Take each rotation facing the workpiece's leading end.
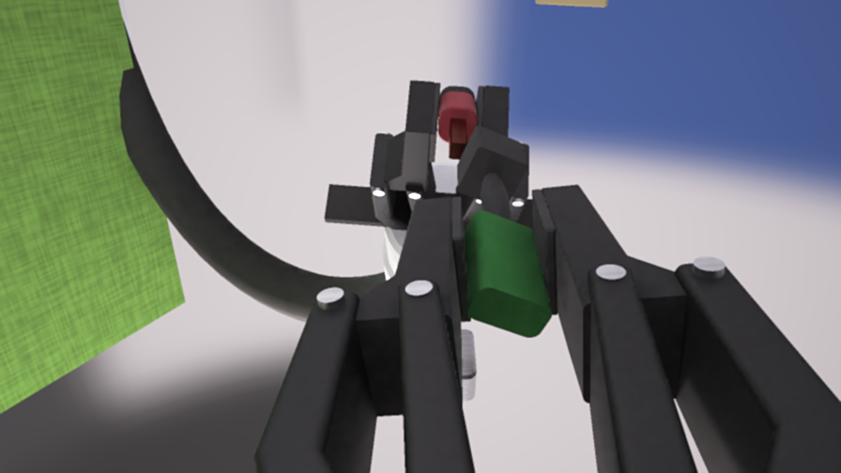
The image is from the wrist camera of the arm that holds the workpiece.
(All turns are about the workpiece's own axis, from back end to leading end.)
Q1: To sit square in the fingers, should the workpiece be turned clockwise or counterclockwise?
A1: Clockwise
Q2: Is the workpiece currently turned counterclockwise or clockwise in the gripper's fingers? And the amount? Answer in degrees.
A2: Counterclockwise, 29°
